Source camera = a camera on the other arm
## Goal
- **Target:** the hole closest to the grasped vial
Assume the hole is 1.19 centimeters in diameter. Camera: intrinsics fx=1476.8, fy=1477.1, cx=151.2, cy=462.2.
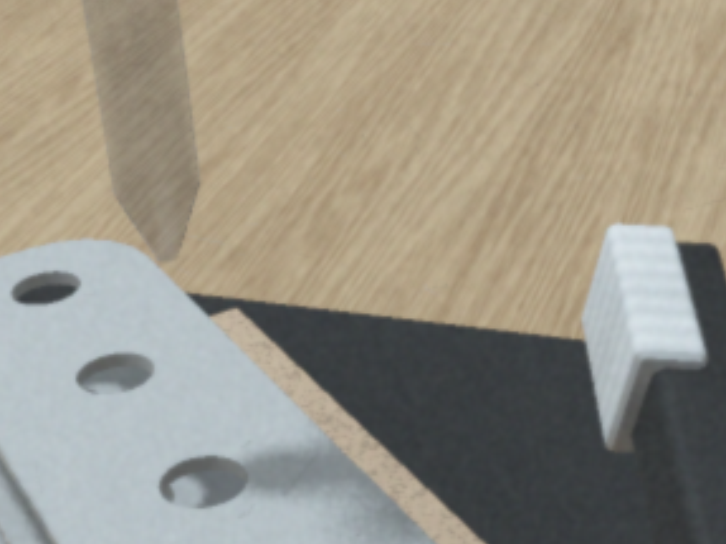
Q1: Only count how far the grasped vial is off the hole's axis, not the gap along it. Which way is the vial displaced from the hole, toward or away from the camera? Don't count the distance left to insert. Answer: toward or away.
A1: away

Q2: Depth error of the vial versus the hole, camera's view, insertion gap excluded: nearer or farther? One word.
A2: farther

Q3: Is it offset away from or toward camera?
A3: Away
